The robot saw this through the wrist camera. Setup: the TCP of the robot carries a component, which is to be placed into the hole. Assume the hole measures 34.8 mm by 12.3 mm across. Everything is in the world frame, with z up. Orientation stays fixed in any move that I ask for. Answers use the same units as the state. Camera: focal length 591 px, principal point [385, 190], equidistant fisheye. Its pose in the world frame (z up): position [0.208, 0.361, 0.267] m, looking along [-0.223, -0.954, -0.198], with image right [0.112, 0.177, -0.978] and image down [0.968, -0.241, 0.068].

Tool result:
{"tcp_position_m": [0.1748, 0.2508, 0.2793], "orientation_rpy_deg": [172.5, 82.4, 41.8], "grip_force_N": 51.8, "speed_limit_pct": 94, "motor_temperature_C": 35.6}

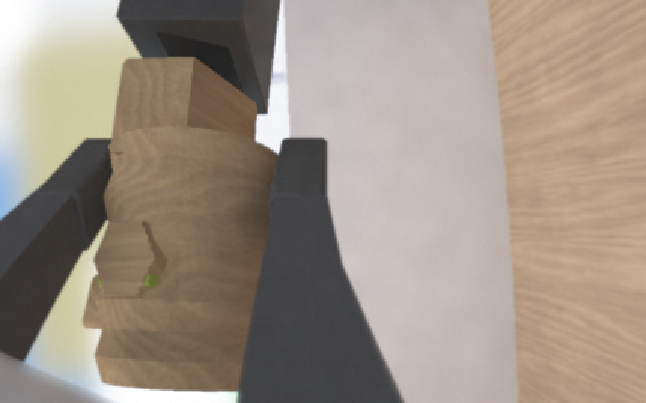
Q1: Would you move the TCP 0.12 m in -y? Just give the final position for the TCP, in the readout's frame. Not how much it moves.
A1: [0.1748, 0.1308, 0.2793]
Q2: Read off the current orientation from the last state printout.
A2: [172.5, 82.4, 41.8]
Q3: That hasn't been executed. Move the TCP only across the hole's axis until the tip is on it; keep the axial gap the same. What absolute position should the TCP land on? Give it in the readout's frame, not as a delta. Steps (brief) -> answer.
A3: Now at [0.1748, 0.2508, 0.2793]
Move by [0.0000, -0.0008, -0.0003]
x: 0.1748 + 0.0000 = 0.1748
y: 0.2508 - 0.0008 = 0.2500
z: 0.2793 - 0.0003 = 0.2790
So: [0.1748, 0.2500, 0.2790]
